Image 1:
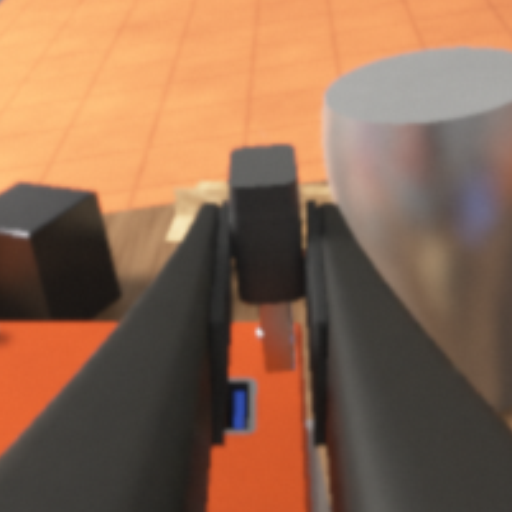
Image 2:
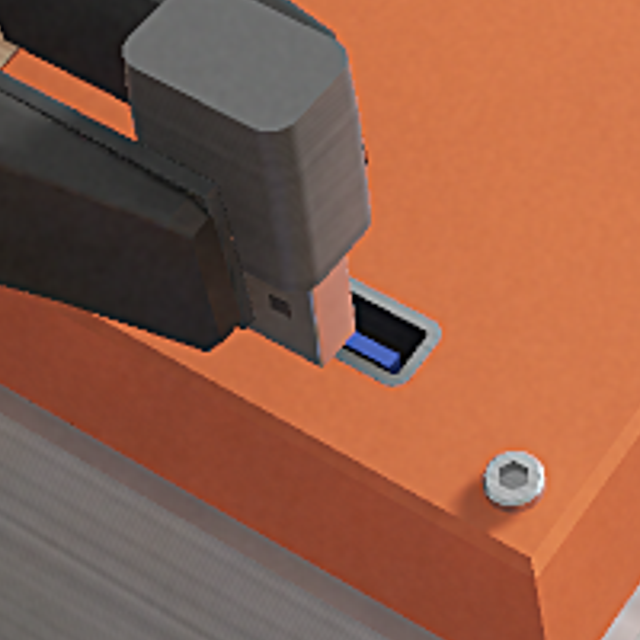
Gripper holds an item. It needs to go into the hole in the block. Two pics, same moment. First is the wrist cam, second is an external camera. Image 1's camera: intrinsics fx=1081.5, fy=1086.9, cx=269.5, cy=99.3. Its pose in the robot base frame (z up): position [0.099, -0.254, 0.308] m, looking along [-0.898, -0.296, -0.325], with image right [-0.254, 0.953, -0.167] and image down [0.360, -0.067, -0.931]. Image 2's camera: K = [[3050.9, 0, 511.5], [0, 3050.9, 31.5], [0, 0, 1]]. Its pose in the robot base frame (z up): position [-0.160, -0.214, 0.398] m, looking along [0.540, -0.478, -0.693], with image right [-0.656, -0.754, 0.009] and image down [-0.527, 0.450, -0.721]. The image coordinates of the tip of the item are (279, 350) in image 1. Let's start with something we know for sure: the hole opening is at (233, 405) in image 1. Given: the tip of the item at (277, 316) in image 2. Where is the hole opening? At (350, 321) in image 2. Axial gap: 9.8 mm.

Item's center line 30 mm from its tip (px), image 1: (262, 165)
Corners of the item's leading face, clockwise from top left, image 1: (265, 330), (294, 327), (295, 372), (264, 374)
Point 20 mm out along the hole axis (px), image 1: (232, 288)
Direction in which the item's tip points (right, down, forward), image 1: [0.09, 0.94, 0.33]
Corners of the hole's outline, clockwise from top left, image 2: (307, 267), (430, 332), (396, 377), (272, 310)
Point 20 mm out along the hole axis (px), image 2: (317, 177)
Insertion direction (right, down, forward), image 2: [0.08, 0.62, 0.78]
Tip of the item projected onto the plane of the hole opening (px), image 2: (295, 384)
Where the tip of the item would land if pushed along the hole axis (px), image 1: (279, 406)
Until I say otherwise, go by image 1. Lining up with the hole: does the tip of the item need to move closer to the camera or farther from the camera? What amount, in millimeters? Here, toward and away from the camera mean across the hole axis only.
Farther, 0.5 mm
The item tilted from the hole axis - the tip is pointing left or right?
Right
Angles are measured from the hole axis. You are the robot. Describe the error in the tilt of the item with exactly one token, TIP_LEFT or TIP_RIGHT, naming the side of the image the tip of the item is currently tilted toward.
TIP_RIGHT
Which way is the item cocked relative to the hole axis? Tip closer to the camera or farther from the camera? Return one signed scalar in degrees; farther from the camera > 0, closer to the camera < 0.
0
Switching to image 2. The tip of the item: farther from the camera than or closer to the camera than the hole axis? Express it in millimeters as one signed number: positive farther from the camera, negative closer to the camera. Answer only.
-4.4
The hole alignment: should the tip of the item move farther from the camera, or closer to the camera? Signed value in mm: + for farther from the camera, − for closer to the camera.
+4.4
